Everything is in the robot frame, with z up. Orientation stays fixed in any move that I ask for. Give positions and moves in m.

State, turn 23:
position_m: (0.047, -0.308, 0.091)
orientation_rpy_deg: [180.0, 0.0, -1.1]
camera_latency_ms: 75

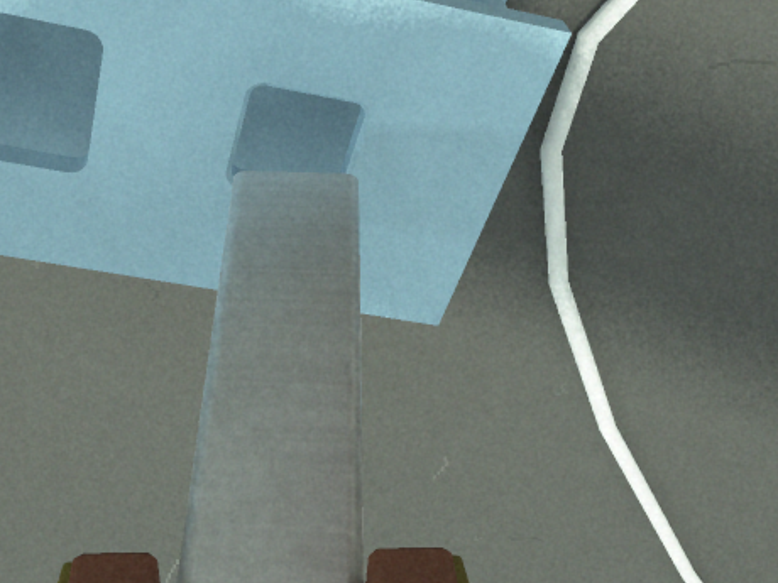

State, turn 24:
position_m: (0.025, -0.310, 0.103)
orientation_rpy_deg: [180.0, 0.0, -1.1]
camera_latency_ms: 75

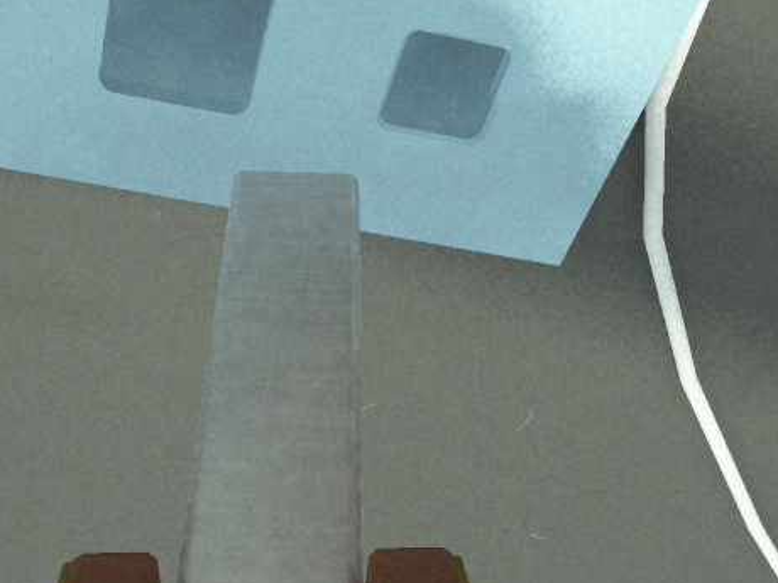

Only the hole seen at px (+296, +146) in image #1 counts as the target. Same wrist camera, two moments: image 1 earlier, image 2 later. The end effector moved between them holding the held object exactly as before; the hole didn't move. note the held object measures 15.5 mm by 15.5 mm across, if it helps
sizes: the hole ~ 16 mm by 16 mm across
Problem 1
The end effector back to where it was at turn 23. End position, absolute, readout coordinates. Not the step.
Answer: (0.047, -0.308, 0.091)
